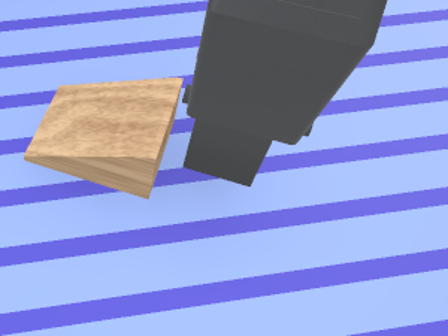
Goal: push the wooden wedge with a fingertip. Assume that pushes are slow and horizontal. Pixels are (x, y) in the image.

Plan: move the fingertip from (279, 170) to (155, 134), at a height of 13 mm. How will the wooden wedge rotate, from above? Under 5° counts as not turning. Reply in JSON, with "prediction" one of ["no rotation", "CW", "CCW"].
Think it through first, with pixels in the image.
In the image, it goes mostly left.
The center of mass is at (117, 131). Projected to the push's height, it's at (118, 123).
The push's line passes through the center of mass.
Pushing left, through the center of mass, slides it with almost no turn.
Answer: {"prediction": "no rotation"}
